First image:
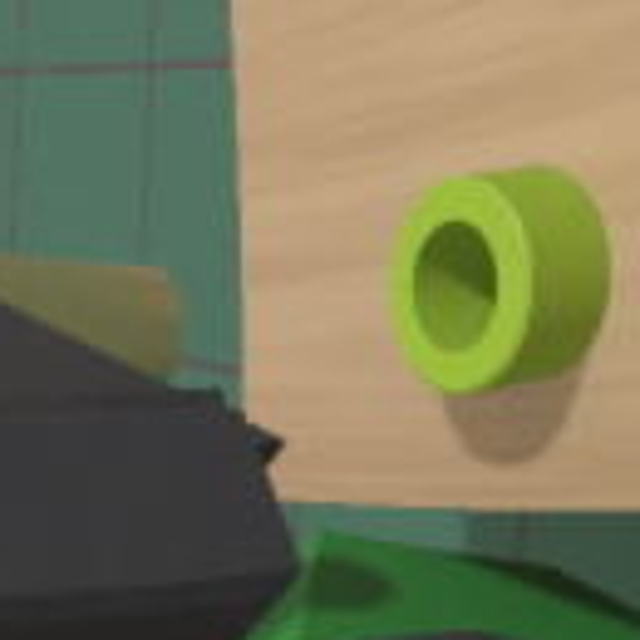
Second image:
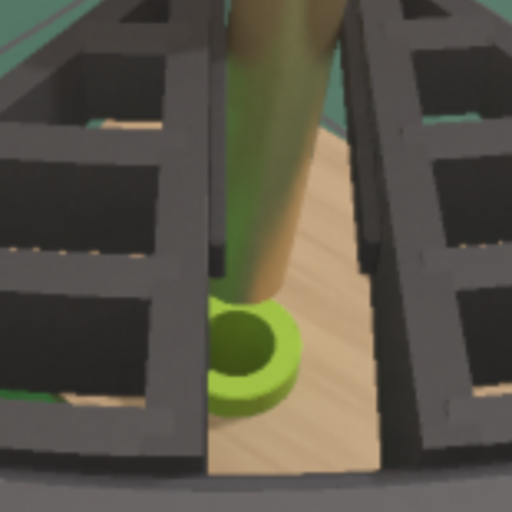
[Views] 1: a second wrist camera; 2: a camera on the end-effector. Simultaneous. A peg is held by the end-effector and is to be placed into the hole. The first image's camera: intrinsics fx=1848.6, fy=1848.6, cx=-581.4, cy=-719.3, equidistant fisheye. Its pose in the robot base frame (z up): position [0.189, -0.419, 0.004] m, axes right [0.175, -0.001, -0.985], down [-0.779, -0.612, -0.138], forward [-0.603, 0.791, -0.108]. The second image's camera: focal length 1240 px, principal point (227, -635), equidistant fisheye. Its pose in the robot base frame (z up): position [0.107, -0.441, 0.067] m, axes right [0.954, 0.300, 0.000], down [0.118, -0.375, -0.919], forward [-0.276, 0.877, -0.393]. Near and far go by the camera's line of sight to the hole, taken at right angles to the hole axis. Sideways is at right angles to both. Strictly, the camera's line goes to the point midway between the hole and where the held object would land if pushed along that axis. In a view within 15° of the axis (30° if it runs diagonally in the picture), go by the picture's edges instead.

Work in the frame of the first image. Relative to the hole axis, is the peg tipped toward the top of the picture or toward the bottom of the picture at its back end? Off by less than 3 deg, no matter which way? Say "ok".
Up
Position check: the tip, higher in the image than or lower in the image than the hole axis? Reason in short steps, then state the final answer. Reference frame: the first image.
Tip at (142, 340), hole at (454, 286)
Gap along the axis ≈ 26.1 mm
Pushed straight in, it lands at (466, 299)
Its miss has a component of 15.0 px toward the bottom of the picture
Scale that way ≈ 14.2 px/mm
Offset = 15.0 / 14.2 = 1.1 mm
So: Lower
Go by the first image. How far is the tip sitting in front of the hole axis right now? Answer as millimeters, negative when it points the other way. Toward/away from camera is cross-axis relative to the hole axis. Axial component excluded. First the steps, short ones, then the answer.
The first image: tip at (142, 340), hole at (454, 286)
The second image: tip at (241, 270), hole at (236, 343)
Let g be the gap along the axis, d the offset away from the first image's camera, and s the offset downward in the first image
s ≈ 1.1 mm
In the first image it looks 19.2 mm out along the axis: 0.77 g + 0.64 d = 19.2
In the second image it looks 0.4 mm across the axis (right is positive): -0.81 d - 0.59 s = 0.4
Solving: g = 26.0 mm, d = -1.3 mm
So: 1.3
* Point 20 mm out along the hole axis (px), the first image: (214, 316)
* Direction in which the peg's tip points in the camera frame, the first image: [0.97, 0.25, 0.03]
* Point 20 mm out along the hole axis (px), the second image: (237, 279)
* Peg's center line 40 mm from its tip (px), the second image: (283, 26)
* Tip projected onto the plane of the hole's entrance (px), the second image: (239, 354)
